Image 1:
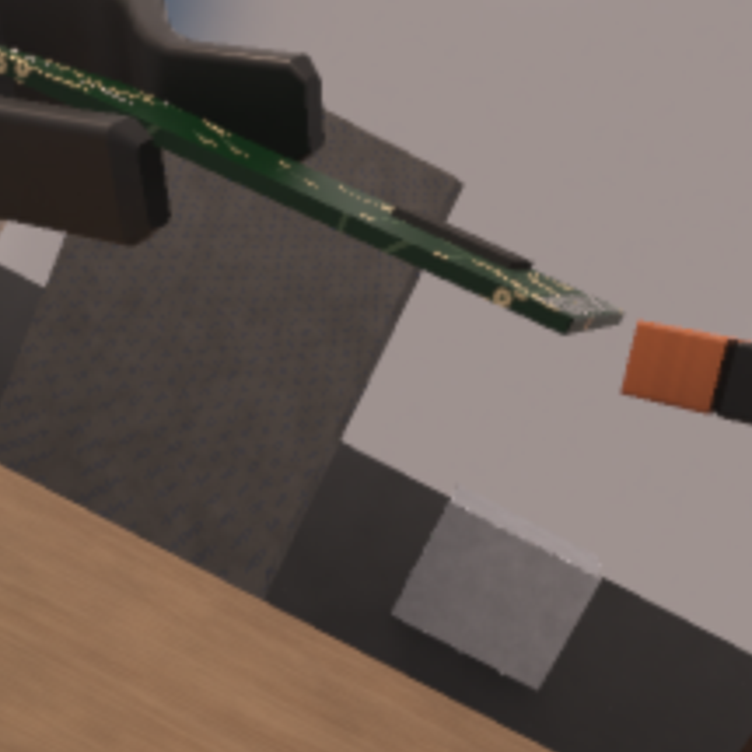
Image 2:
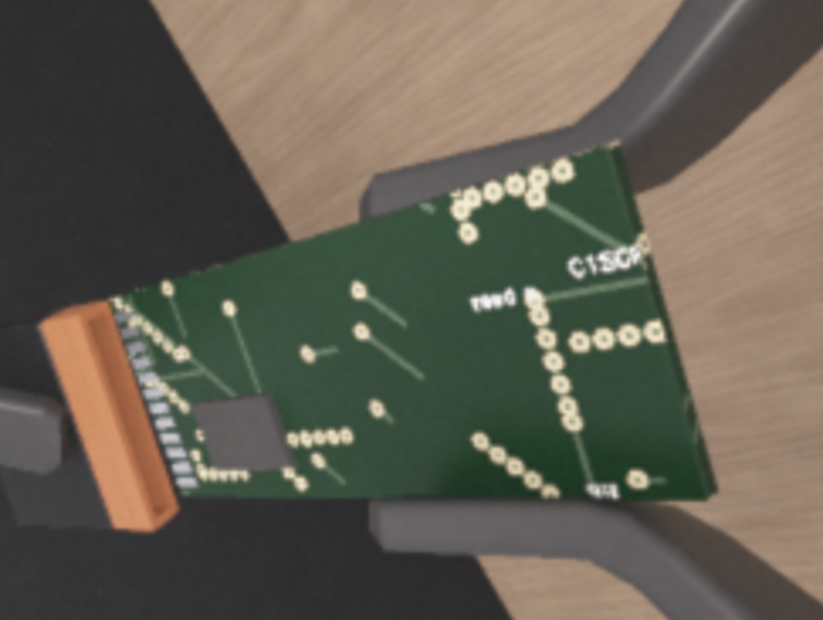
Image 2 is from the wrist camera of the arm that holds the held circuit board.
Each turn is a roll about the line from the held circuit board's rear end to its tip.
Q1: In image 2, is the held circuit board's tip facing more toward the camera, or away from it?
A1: away

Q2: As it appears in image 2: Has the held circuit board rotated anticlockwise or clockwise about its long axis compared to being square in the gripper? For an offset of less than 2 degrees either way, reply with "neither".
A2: anticlockwise
